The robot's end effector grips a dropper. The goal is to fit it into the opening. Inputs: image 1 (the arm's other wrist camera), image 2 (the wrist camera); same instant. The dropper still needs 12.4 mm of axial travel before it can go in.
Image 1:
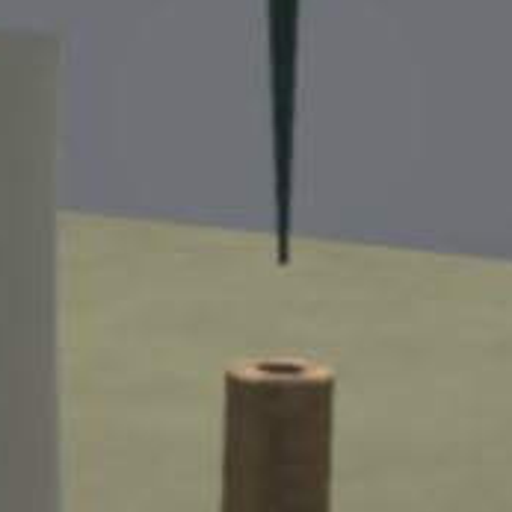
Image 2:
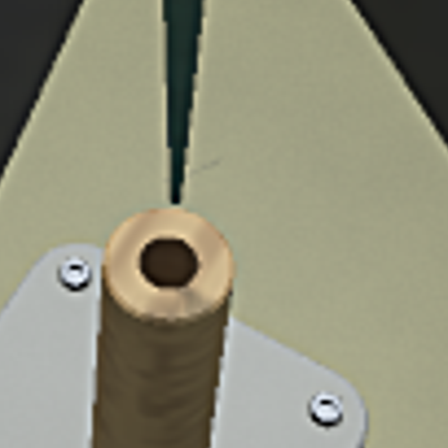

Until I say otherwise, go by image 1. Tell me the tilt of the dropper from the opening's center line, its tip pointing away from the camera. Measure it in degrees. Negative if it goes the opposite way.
-1

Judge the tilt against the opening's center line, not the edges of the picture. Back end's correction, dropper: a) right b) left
a

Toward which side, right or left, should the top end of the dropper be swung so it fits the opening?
right

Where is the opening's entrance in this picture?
(280, 368)

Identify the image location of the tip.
(283, 264)

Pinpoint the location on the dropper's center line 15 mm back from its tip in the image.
(283, 136)

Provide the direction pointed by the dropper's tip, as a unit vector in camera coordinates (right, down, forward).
[0.00, 1.00, 0.01]

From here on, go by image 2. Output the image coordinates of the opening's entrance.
(168, 262)

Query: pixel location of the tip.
(175, 199)

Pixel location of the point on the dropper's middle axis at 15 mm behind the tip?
(179, 101)

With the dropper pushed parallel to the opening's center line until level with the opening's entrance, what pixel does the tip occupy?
(168, 271)

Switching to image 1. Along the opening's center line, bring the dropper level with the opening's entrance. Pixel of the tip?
(279, 370)

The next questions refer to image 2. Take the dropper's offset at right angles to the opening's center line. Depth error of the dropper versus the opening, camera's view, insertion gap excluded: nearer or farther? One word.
nearer
